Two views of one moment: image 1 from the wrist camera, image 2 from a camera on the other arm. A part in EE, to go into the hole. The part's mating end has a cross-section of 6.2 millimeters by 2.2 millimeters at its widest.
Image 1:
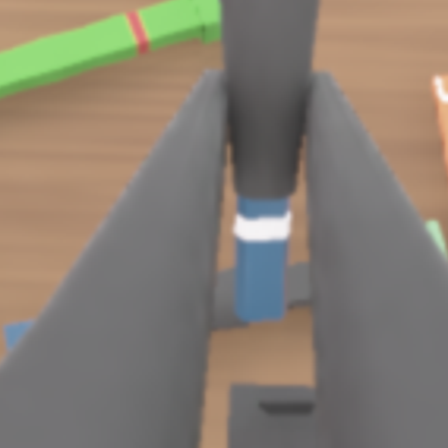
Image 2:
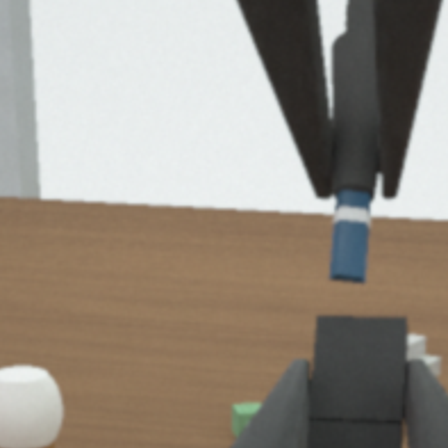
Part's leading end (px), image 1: (262, 316)
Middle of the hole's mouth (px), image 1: (287, 406)
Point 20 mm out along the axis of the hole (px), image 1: (292, 254)
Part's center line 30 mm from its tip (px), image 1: (267, 70)
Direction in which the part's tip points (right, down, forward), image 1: [0.01, 0.92, 0.40]
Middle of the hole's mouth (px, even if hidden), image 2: (363, 331)
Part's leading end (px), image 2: (348, 278)
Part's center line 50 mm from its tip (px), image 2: (365, 36)
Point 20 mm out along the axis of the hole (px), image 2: (370, 223)
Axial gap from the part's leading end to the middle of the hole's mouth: 10.8 mm
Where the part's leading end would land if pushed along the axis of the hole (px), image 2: (343, 337)
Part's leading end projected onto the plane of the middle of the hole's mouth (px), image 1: (260, 396)
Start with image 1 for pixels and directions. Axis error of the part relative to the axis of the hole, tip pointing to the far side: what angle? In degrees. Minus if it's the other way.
0
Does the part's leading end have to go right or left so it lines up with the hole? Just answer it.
Right
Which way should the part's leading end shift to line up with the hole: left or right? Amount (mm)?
Right, 3.3 mm
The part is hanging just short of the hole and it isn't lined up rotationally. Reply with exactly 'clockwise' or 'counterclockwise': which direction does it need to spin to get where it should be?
clockwise
